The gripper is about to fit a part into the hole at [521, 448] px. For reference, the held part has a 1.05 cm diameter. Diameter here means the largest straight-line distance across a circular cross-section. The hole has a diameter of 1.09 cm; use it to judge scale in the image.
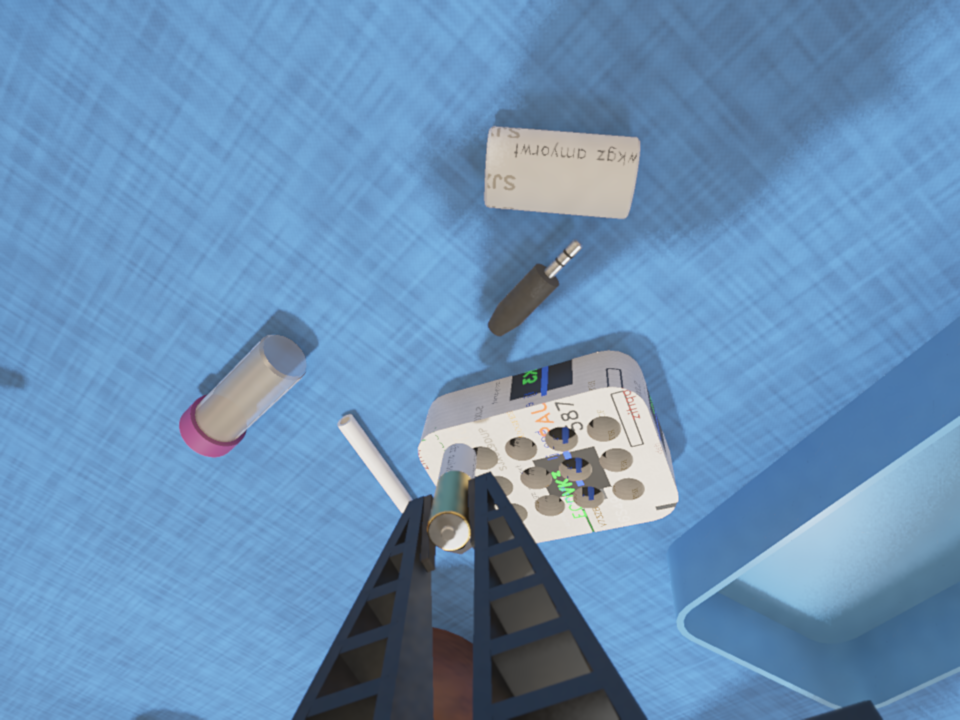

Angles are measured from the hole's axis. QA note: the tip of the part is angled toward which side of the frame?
Left
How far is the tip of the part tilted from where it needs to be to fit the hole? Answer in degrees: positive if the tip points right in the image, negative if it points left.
-2°
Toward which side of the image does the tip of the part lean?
Left
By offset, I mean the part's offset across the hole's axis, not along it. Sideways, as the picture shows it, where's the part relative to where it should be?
Too far left
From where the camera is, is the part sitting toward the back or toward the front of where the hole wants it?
front
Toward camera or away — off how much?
6.2 mm toward the camera.
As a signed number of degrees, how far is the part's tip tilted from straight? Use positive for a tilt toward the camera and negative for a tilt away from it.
-20°
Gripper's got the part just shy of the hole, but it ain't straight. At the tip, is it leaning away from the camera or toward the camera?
Away
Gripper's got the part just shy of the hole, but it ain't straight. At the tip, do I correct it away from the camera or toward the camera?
Toward
